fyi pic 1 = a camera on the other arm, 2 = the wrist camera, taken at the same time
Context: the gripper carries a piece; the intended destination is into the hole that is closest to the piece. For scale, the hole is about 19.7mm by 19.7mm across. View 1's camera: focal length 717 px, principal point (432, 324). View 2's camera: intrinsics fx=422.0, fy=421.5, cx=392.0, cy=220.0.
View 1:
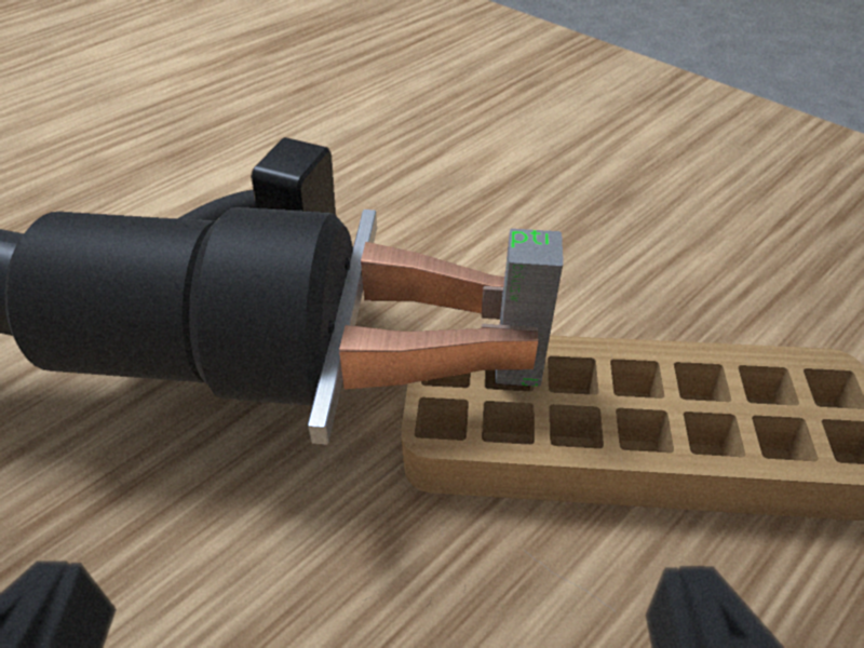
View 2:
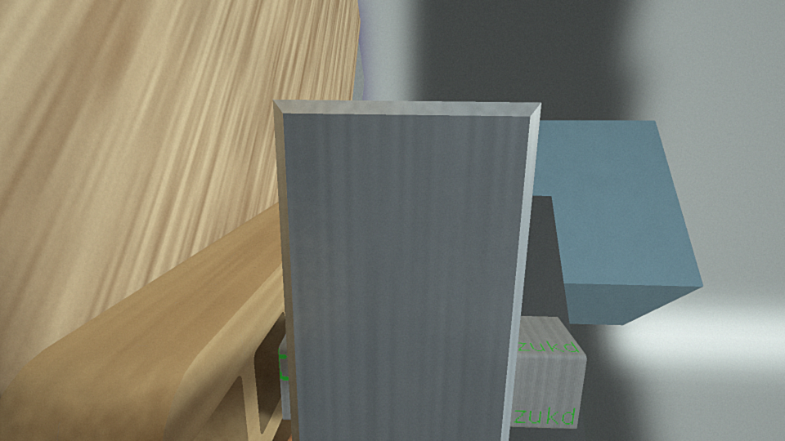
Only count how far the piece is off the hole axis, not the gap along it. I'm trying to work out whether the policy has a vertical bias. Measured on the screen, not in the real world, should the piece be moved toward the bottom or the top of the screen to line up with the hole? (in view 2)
Bottom
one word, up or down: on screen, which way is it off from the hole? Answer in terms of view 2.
up
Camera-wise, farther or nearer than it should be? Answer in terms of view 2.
Farther
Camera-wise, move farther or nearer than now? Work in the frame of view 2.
Nearer
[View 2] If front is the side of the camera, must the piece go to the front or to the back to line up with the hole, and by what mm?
To the front, 3.0 mm.
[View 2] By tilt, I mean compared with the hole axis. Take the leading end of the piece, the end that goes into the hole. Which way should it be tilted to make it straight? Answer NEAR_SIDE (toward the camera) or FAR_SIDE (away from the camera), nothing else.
FAR_SIDE
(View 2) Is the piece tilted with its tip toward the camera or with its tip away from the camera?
It's tilted 2° with its tip toward the camera.
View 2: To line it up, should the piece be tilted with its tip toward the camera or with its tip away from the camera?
Tilt it 2° with its tip away from the camera.
